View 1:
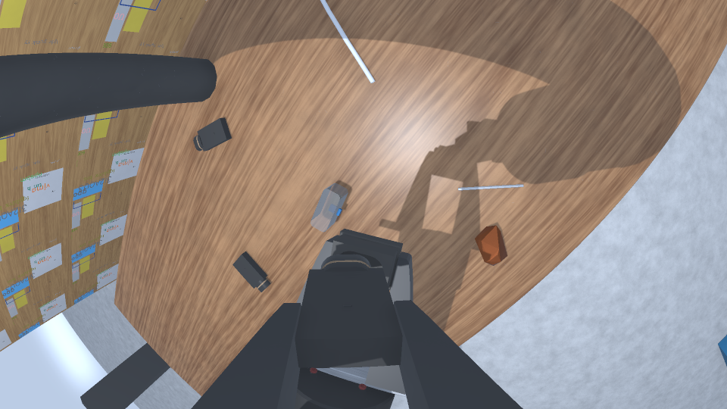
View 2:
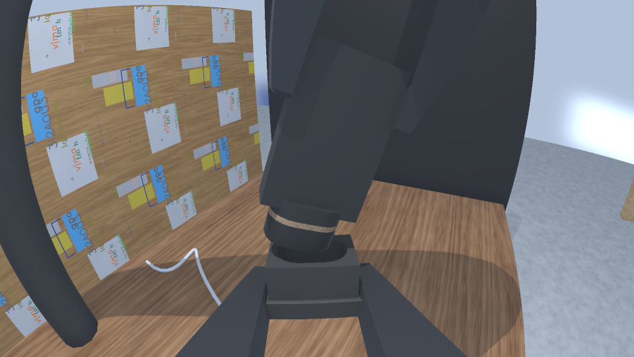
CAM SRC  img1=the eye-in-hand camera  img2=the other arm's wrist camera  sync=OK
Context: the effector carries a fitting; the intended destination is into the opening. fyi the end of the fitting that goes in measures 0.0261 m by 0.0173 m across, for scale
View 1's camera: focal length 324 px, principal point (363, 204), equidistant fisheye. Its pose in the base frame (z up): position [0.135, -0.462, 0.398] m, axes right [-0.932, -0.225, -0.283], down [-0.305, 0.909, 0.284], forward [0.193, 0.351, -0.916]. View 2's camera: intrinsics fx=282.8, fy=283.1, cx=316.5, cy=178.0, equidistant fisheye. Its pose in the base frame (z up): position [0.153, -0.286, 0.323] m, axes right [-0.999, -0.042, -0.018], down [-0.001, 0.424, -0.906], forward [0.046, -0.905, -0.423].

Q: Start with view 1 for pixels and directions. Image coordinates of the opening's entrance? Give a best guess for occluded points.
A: (358, 269)
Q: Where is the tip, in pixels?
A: (345, 269)
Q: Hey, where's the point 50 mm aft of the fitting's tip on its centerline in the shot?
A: (347, 322)
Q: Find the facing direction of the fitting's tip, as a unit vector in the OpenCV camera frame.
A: [-0.06, -0.23, 0.97]
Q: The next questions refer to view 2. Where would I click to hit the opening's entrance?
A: (311, 250)
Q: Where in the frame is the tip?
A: (296, 238)
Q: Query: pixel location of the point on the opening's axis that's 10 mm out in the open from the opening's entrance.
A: (311, 226)
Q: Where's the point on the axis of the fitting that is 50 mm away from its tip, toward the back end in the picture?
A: (339, 107)
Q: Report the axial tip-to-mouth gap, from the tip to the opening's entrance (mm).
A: 5.1 mm
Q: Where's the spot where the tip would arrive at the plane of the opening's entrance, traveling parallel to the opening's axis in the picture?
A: (296, 249)
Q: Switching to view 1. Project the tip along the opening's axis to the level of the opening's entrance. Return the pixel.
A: (348, 266)
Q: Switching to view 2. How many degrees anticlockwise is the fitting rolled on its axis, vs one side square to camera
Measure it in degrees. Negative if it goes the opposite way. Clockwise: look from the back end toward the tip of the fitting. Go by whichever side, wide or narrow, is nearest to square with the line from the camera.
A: +18
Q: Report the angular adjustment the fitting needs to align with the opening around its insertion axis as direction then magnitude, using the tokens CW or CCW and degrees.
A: CW 11
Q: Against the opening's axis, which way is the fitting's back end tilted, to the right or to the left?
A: Right
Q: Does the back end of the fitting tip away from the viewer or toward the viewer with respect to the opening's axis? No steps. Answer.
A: Toward
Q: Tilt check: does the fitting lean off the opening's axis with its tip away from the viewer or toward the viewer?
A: Away
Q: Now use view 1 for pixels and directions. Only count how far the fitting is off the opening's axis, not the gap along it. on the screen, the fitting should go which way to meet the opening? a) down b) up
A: a
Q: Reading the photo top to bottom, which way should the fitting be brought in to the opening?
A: Toward the bottom
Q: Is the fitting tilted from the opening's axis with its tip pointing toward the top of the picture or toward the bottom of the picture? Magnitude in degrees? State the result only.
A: Up, 6°
